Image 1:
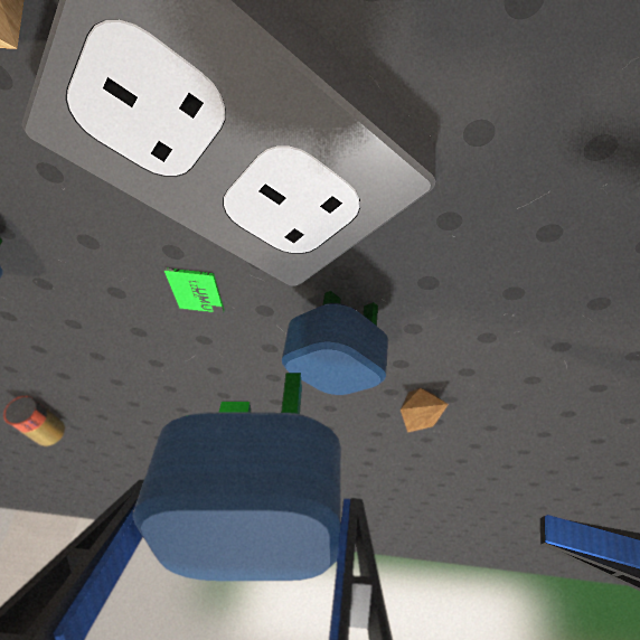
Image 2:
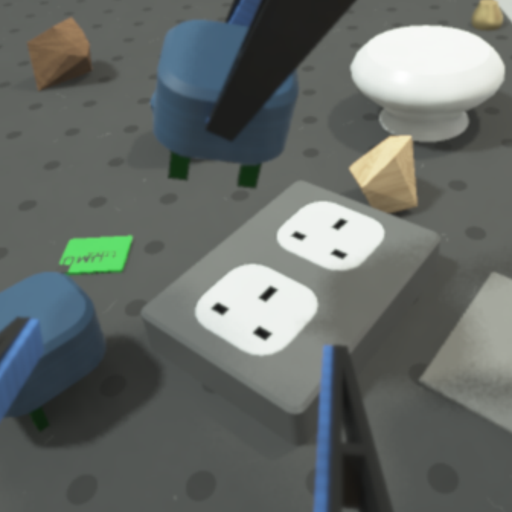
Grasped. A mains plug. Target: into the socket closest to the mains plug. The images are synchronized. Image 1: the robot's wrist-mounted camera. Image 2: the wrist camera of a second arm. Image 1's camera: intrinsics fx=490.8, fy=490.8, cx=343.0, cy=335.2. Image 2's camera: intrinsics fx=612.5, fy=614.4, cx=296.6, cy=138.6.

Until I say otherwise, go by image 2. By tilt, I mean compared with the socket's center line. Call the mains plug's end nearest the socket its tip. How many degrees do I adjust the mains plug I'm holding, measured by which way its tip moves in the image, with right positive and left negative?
14°
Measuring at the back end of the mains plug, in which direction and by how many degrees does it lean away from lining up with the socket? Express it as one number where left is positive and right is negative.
-14°
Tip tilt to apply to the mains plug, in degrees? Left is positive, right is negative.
-14°
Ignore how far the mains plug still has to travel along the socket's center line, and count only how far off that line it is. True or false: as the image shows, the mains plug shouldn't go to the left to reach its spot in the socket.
True
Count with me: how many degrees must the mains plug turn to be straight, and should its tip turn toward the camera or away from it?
8 degrees, toward the camera.
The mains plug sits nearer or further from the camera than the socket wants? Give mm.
Nearer, 2 mm.
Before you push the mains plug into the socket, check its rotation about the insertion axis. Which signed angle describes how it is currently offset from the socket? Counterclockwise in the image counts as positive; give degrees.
+41°
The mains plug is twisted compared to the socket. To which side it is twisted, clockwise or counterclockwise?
Counterclockwise
